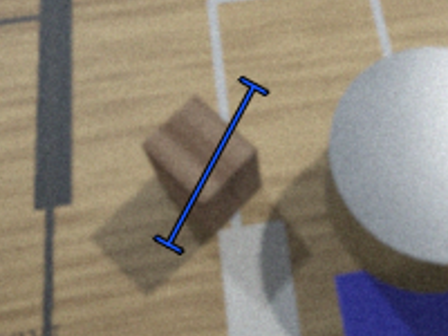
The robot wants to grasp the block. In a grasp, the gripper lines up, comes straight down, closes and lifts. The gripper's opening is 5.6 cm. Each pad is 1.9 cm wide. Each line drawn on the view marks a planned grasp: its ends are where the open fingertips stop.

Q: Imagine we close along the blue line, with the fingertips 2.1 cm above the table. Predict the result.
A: It's held firmly, and lifts cleanly.
